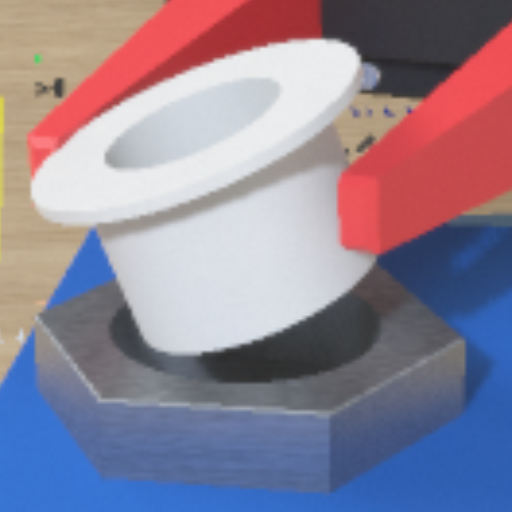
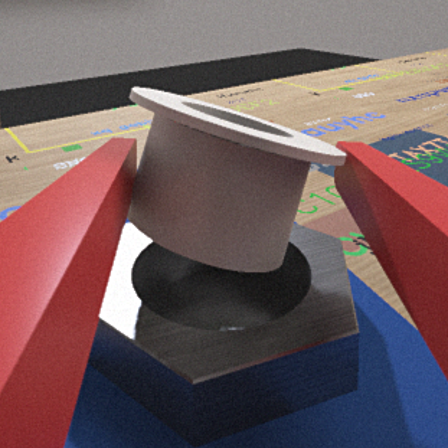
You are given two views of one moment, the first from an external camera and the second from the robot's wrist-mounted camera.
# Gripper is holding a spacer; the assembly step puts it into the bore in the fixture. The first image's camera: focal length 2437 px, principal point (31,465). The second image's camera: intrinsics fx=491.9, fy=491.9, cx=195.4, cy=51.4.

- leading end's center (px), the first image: (259,286)
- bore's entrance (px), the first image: (245,325)
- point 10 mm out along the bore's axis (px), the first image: (245,261)
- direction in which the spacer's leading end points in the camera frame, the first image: [0.40, 0.83, 0.39]
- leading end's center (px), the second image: (203,231)
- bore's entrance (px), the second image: (220,266)
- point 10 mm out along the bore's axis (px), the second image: (219,224)
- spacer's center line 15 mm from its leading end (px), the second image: (222,166)
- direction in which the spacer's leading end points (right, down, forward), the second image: [-0.29, 0.96, -0.03]
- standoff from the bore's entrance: 7.6 mm
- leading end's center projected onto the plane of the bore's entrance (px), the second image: (204,262)
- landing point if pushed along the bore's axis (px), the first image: (259,334)
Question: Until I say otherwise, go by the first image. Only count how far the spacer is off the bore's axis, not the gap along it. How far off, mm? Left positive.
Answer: -2.1 mm
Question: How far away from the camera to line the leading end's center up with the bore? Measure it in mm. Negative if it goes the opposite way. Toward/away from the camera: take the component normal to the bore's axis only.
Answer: +3.3
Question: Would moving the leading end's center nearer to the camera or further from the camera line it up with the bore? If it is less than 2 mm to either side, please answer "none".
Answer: further
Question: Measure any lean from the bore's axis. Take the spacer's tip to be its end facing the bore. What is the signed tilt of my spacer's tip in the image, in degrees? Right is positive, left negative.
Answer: 21°
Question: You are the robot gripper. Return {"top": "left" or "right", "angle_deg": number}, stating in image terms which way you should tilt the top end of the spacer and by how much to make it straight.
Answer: {"top": "right", "angle_deg": 21}
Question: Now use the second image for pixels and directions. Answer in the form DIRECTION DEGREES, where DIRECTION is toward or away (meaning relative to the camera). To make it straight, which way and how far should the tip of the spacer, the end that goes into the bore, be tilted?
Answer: away 11
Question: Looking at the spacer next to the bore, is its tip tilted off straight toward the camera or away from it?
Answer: Its tip is tilted off toward the camera.
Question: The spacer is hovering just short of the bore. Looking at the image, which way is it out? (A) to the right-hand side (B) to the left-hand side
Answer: B
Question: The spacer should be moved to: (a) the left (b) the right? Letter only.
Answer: b
